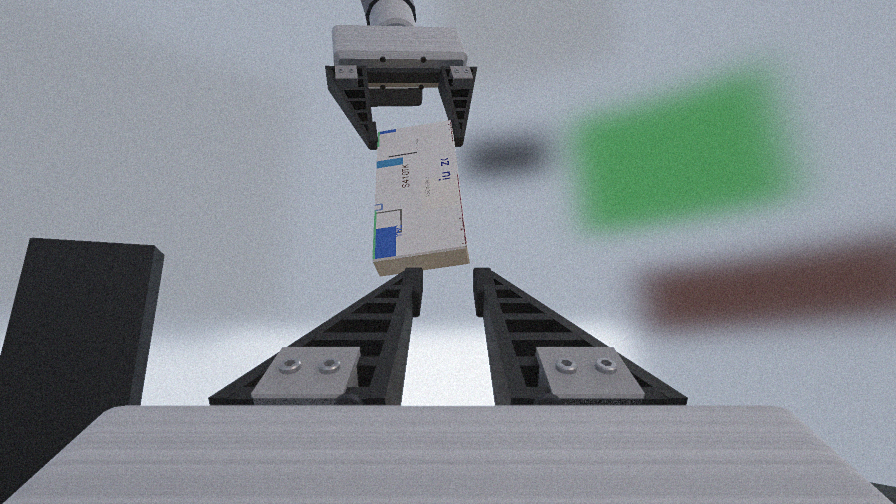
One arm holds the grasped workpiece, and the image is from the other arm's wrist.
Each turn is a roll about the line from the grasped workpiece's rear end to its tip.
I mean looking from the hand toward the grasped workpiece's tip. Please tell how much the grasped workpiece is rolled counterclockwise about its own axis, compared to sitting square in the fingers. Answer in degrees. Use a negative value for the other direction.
-14.5
